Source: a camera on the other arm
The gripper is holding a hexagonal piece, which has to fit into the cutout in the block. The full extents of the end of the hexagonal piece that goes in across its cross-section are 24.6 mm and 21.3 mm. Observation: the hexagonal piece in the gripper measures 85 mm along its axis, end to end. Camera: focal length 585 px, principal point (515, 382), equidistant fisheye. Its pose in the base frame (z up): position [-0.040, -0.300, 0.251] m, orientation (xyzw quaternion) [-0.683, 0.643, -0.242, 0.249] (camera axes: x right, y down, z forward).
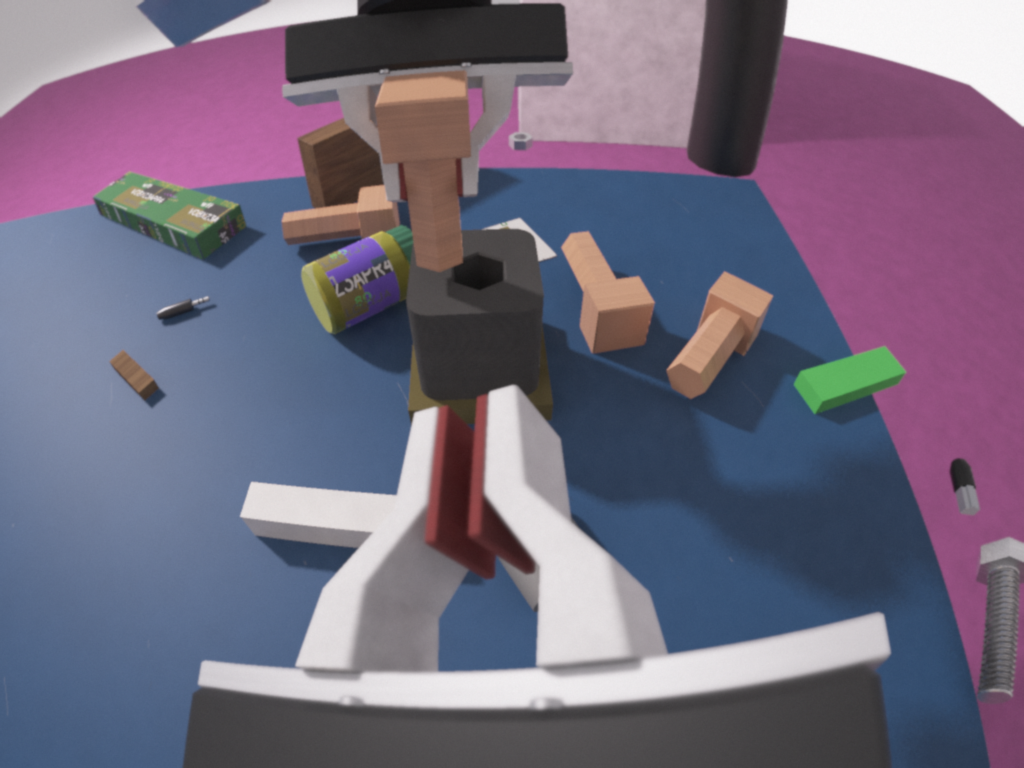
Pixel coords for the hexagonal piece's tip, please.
(439, 256)
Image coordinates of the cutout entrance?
(478, 270)
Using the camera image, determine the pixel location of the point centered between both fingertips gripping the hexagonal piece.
(433, 198)
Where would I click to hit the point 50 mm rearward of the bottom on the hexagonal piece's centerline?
(430, 161)
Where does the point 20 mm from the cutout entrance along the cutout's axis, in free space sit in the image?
(477, 236)
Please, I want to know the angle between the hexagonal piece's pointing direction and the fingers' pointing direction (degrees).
32.7 deg
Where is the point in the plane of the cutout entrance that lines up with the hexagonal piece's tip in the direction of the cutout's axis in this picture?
(441, 275)
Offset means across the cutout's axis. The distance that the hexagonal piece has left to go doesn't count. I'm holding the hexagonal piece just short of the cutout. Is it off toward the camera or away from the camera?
It's off toward the camera.
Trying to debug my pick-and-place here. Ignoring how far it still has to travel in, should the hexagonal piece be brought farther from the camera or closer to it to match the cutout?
Farther
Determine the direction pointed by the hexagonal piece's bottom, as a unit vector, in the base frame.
[-0.02, -0.01, -1.00]
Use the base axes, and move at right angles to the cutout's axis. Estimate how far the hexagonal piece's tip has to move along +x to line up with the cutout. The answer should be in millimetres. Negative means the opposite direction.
+4.6
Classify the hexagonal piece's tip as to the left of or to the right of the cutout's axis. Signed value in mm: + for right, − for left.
-18.1
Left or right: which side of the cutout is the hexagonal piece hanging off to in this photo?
left
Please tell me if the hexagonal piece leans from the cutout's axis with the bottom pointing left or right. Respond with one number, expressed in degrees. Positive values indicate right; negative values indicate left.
+0.6
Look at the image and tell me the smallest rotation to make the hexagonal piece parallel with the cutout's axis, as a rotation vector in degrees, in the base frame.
[1, -1, 0]
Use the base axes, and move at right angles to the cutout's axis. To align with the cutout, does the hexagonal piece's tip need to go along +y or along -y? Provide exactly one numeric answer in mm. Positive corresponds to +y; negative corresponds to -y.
-17.5
